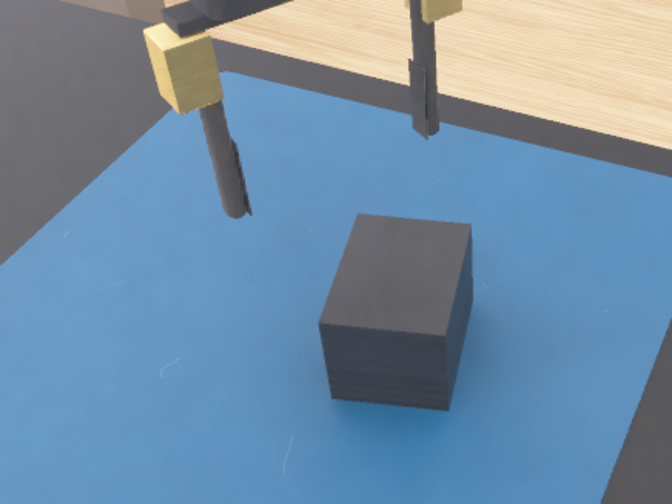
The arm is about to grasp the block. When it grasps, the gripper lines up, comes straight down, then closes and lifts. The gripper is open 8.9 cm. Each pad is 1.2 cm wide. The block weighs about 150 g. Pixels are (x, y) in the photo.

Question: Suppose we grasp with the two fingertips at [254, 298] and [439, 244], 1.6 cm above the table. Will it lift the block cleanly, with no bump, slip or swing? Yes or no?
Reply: No
